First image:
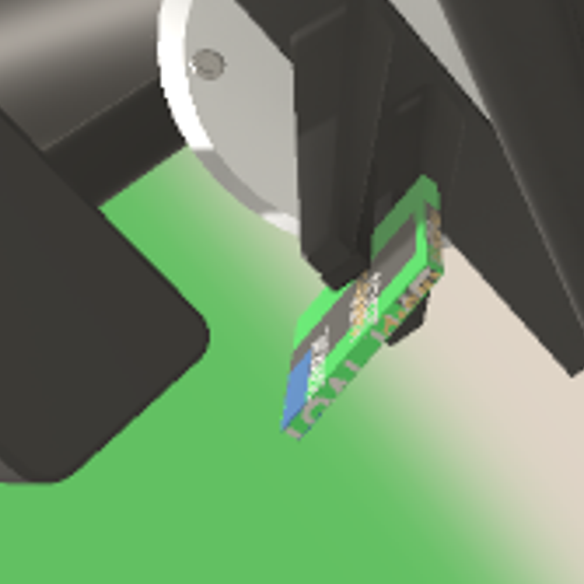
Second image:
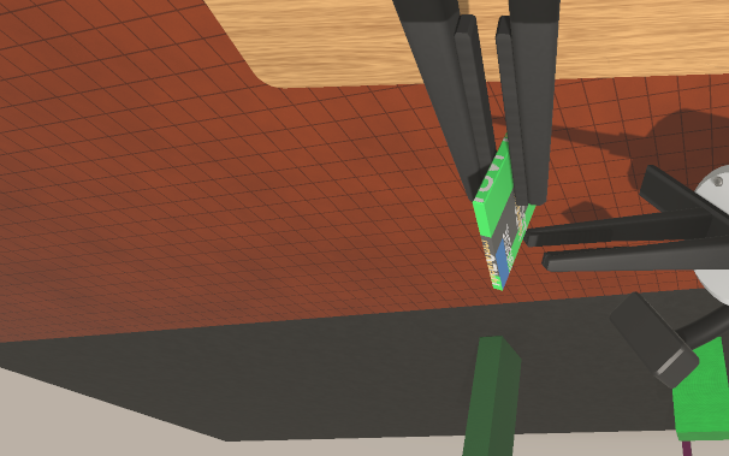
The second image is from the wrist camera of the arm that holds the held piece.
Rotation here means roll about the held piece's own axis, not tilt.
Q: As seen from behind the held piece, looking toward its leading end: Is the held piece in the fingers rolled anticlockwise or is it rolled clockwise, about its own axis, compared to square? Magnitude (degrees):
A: clockwise, 14°

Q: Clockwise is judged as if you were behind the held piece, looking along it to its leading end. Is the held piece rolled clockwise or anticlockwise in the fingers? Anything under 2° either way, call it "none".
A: clockwise

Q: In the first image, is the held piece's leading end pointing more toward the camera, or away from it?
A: toward

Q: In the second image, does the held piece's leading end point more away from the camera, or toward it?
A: away
